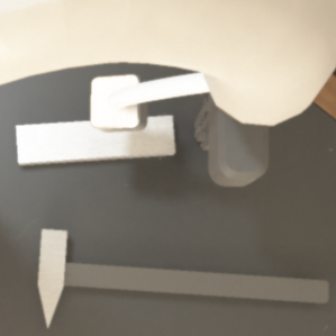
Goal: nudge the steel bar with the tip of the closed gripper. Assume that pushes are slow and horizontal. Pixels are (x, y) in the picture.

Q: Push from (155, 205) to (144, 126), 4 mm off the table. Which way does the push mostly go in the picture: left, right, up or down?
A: up

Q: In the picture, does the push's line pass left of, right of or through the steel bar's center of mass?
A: Right of it

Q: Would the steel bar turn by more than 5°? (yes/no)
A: yes
